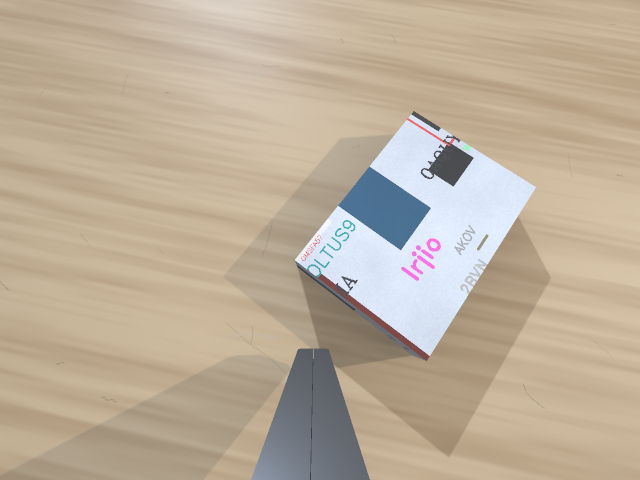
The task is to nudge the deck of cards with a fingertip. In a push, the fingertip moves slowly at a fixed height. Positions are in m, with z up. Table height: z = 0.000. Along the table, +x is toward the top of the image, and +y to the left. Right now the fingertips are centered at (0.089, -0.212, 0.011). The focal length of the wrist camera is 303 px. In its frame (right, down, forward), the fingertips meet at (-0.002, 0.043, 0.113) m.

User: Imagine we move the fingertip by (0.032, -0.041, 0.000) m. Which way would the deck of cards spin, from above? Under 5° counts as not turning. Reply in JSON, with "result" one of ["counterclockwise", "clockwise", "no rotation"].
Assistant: {"result": "counterclockwise"}

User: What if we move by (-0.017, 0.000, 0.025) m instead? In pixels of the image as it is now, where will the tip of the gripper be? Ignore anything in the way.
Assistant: (311, 431)
